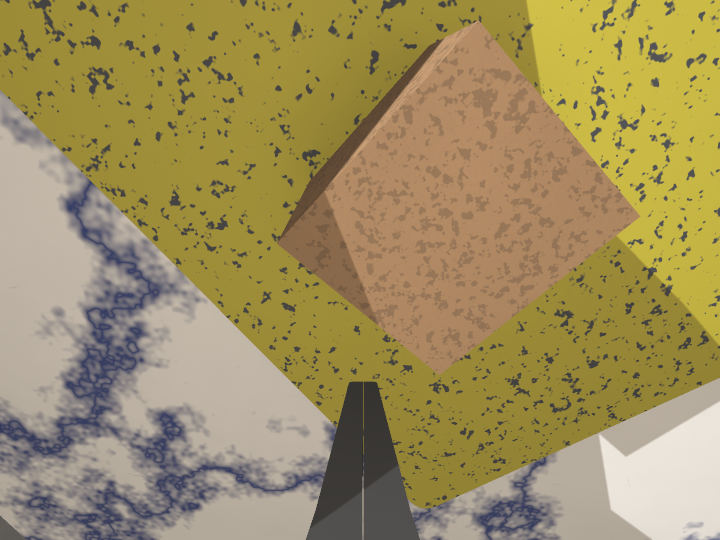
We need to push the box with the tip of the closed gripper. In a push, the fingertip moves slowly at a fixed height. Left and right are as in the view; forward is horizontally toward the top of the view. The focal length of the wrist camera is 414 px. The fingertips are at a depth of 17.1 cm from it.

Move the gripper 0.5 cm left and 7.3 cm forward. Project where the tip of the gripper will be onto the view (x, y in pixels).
[347, 220]

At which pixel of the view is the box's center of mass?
[433, 194]

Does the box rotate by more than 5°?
Yes.

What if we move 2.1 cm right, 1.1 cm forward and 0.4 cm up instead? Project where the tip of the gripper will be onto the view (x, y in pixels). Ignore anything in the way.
[416, 374]

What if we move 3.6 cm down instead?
[363, 340]

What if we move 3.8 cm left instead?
[270, 389]

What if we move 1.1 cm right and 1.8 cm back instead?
[387, 423]

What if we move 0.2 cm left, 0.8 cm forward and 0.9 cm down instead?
[357, 360]

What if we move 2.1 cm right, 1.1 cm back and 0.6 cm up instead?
[413, 422]
